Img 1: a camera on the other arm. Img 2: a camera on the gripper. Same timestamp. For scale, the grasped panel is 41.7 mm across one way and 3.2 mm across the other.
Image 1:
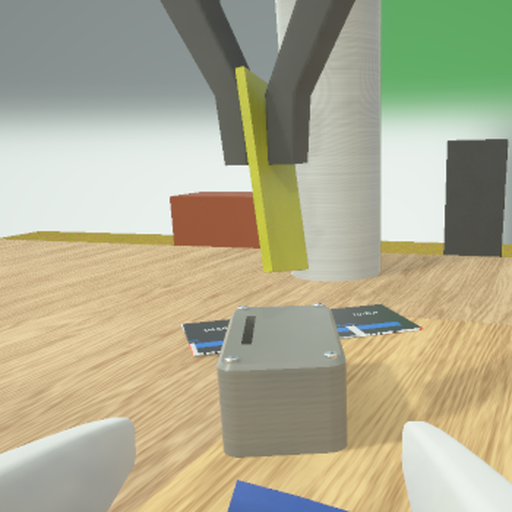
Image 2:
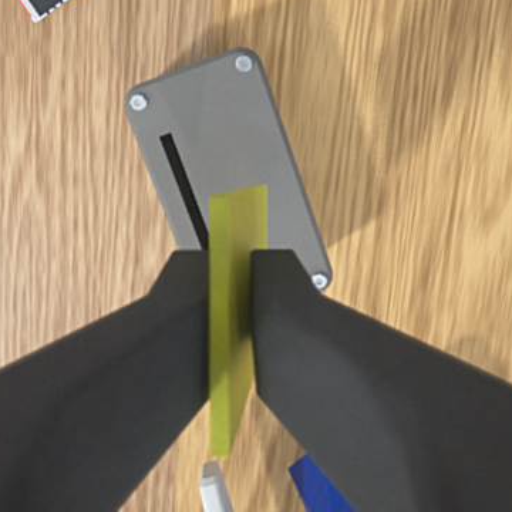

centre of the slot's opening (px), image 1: (249, 329)
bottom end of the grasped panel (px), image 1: (288, 271)
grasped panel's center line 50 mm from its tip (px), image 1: (269, 133)
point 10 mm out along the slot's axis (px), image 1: (247, 305)
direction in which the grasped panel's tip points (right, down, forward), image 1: [0.13, 0.99, 0.11]
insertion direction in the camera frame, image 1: [0.02, 0.95, 0.31]
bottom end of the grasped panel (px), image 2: (262, 258)
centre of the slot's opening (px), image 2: (188, 196)
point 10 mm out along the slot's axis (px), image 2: (185, 203)
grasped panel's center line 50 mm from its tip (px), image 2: (235, 300)
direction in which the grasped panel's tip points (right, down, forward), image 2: [0.19, -0.02, 0.98]
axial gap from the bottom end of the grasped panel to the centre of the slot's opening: 27.0 mm
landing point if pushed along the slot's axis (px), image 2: (257, 232)
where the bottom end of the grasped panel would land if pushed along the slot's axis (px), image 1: (291, 340)
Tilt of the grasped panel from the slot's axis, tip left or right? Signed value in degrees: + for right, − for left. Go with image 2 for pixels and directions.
9
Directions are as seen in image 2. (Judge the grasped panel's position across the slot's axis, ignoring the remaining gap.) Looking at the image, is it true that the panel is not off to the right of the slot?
No
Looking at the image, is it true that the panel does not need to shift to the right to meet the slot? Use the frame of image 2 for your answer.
Yes
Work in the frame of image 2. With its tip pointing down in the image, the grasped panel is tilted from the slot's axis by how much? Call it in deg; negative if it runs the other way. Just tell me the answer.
9
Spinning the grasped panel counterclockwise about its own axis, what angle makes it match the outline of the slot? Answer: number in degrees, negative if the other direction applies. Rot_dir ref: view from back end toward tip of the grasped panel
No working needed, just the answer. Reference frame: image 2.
19
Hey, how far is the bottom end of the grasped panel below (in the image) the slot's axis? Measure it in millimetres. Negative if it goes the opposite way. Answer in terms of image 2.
11.8
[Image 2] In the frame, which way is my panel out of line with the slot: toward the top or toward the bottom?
bottom
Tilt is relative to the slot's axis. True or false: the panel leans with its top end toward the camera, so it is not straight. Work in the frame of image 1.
False
